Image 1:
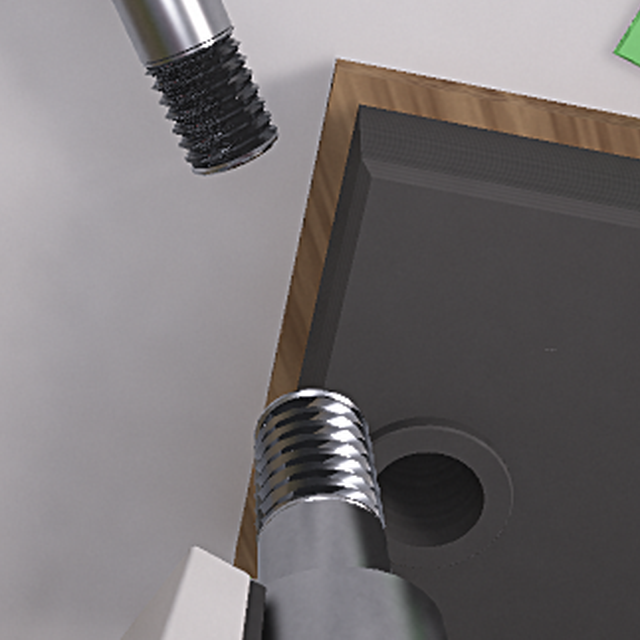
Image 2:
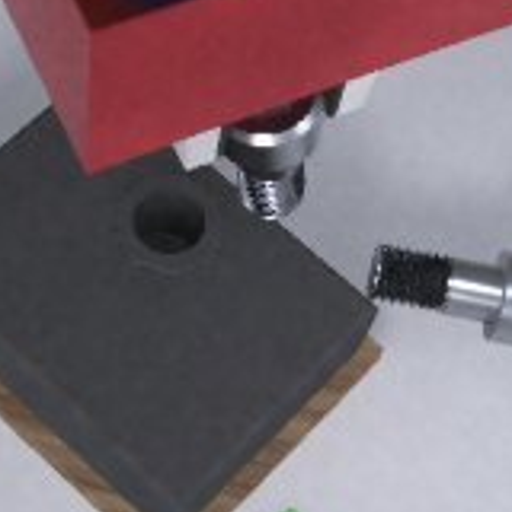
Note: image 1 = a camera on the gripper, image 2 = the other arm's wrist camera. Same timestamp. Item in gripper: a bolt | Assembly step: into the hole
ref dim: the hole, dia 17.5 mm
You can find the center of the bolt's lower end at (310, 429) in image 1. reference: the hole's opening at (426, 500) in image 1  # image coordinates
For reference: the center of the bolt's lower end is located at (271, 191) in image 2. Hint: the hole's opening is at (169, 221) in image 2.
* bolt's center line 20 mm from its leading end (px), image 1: (322, 546)
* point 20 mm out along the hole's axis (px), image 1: (438, 602)
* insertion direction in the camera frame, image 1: [0.03, -0.34, 0.94]
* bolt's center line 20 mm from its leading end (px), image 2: (269, 151)
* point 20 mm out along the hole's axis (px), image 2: (174, 182)
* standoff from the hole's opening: 7.3 mm
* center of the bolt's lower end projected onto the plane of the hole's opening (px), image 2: (268, 205)
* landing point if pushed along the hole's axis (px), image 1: (312, 399)
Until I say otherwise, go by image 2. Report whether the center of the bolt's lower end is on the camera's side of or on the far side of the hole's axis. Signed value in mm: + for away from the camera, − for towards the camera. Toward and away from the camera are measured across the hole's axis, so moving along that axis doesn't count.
9.9
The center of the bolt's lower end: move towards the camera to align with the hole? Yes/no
yes
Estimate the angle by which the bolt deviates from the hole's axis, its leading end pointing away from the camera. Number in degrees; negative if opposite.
3
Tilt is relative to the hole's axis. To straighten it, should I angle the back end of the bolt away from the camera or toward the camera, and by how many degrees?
Away from the camera, 3 degrees
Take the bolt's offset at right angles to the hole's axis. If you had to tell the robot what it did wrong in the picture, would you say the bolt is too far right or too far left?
I'd say it's too far right.
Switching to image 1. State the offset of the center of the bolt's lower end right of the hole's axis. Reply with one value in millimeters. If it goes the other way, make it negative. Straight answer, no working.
-16.3
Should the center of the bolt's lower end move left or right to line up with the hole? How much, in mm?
16.3 mm right
